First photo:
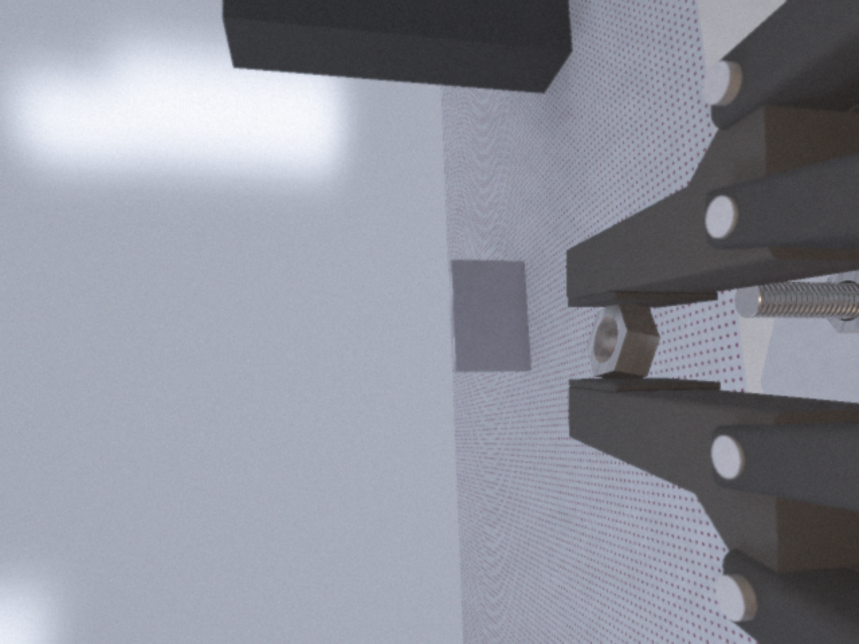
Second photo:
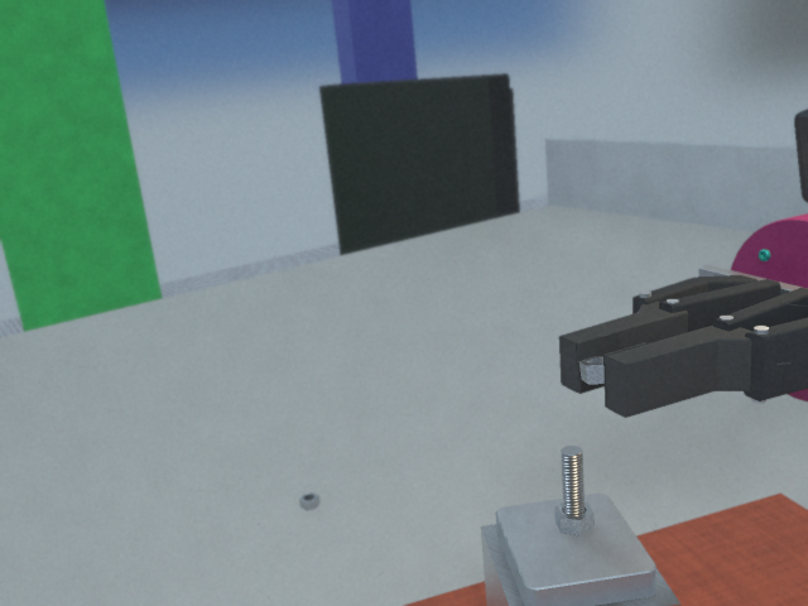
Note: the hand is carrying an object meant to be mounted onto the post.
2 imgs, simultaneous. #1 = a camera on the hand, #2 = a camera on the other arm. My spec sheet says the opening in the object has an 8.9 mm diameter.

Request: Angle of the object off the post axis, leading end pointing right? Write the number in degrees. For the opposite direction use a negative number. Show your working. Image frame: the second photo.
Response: Leading end at [602, 379]
10 mm back along its center line: [598, 351]
If it were straight, that would be at [602, 352]
The difference has a component of 3.0 px left
At about 2.99 px/mm, that's 3.0 / 2.99 = 1.0 mm
Its tail end leans asin(1.0 / 10) = 6° that way, so its leading end points right
Answer: 6
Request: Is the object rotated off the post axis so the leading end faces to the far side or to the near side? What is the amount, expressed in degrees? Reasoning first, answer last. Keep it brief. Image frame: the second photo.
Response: If it were straight, the object would be seen about 67° from end-on
It's seen about 75° from end-on
Its tail end leans 75 - 67 = 8° to the far side, so its leading end points to the near side
Answer: Near side, 8 degrees
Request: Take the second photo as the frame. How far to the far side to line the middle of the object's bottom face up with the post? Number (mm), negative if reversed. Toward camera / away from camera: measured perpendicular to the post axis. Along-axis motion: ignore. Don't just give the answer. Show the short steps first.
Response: The second photo: leading end at [602, 379], post at [571, 450]
The first photo: leading end at [638, 345], post at [746, 299]
Let g be the gap along the axis, d the offset away from the second photo's camera, and s the offset to the right in the second photo
s ≈ 11.6 mm
In the second photo it looks 24.1 mm out along the axis: 0.89 g + 0.47 d - 0.01 s = 24.1
In the first photo it looks 8.8 mm across the axis (down is positive): -0.85 d + 0.52 s = 8.8
Solving: g = 28.9 mm, d = -3.3 mm
Answer: 3.3
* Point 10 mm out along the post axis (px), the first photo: [703, 299]
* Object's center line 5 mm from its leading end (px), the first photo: [614, 341]
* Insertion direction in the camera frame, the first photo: [0.98, 0.00, 0.19]
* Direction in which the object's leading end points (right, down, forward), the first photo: [0.97, 0.18, 0.19]
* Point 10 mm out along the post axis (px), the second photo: [570, 425]
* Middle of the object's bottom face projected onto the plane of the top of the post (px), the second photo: [604, 454]
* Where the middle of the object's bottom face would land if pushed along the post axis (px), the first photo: [774, 345]
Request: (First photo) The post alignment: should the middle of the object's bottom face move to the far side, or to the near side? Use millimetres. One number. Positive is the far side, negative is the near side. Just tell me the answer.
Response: 7.8
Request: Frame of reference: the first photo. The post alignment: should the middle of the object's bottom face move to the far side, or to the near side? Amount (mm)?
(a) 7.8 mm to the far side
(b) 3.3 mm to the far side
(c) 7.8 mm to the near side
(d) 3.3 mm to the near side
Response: a
